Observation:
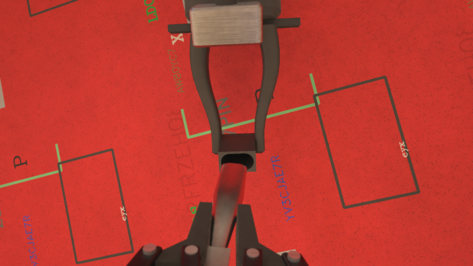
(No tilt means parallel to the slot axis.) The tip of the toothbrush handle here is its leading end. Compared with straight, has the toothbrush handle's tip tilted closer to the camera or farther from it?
Closer to the camera.
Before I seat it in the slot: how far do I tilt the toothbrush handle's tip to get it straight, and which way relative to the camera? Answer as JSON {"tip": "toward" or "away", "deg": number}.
{"tip": "away", "deg": 2}
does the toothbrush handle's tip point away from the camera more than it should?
no
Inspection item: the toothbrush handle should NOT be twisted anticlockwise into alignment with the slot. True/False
False
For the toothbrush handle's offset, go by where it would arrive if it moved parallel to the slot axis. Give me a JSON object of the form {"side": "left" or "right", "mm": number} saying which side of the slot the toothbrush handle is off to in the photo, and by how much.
{"side": "left", "mm": 2}
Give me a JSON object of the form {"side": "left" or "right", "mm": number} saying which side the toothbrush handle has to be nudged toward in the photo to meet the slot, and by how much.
{"side": "right", "mm": 2}
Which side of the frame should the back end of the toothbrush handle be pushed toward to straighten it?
Right
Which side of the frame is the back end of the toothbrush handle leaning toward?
Left
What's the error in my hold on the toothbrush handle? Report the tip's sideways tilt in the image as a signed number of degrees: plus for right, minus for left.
3°
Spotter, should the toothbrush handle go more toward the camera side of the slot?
No
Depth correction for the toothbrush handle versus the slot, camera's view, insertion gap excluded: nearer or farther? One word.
farther
